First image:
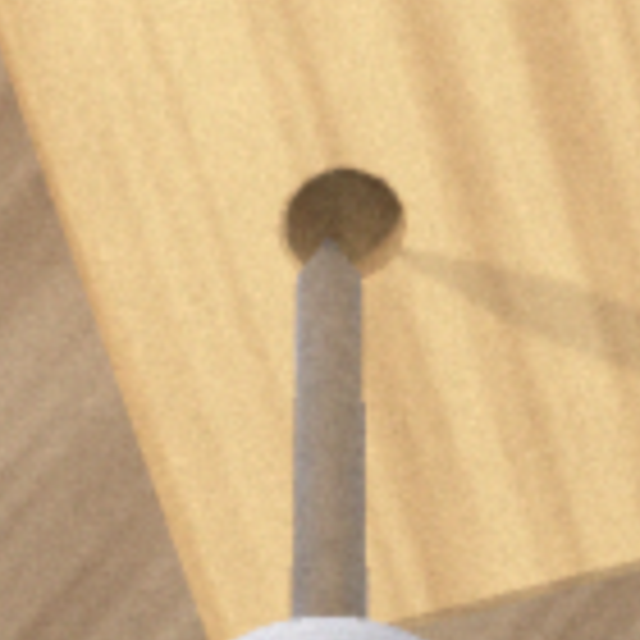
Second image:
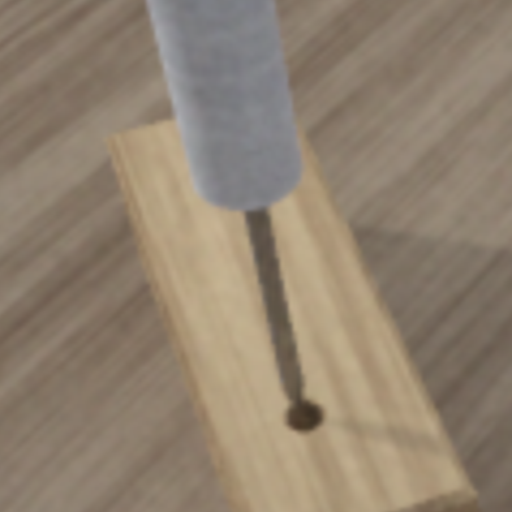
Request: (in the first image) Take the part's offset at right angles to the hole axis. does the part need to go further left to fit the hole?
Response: no

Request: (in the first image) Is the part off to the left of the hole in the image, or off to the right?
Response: It's off to the left.

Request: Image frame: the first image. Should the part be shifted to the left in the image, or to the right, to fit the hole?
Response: It should be shifted to the right.
